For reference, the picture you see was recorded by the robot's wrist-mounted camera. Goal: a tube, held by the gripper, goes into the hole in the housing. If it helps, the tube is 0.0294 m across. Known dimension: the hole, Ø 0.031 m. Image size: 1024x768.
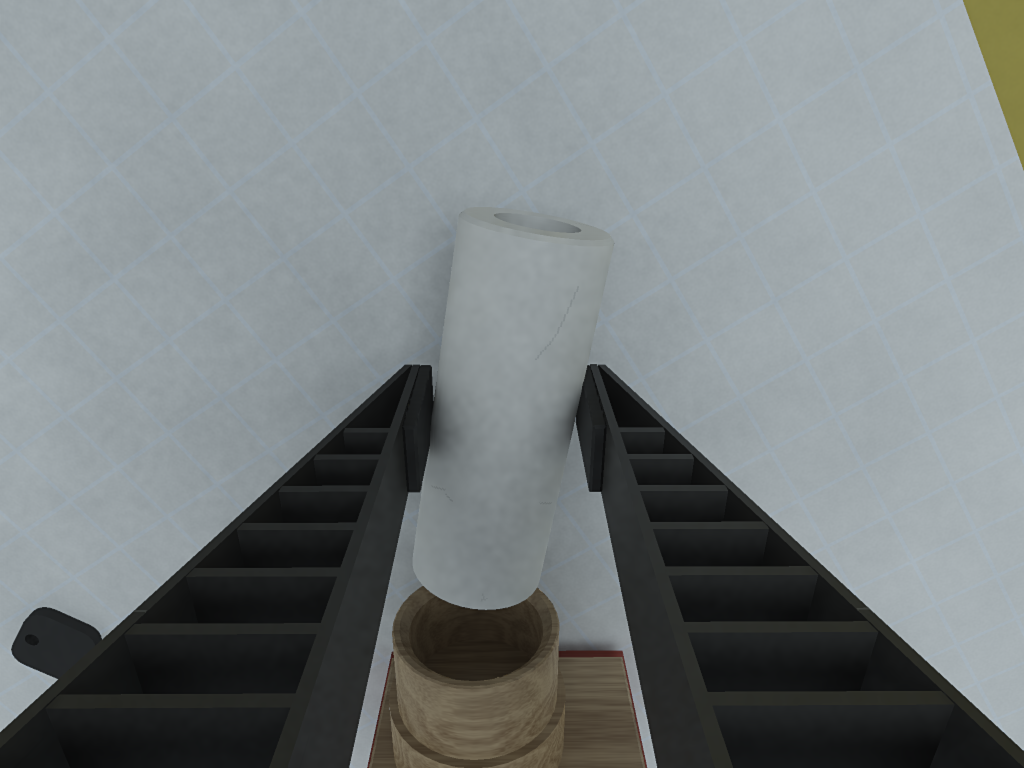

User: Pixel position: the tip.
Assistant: (476, 565)

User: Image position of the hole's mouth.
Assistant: (476, 621)

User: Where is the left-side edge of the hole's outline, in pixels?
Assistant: (408, 624)

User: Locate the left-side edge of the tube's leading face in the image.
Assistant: (412, 558)

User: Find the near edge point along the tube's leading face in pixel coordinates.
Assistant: (477, 609)

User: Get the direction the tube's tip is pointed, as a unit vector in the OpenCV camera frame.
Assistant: [-0.16, 0.92, 0.37]

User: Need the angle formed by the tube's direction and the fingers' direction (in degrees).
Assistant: 93.3°

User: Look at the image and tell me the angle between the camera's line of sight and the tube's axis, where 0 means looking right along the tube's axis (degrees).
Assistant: 53.3°

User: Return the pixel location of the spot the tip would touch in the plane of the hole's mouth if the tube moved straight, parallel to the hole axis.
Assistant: (477, 610)

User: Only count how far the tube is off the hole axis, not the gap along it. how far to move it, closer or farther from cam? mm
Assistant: closer, 3.6 mm

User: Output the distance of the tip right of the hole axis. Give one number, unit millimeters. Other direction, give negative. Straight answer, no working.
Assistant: 0.4
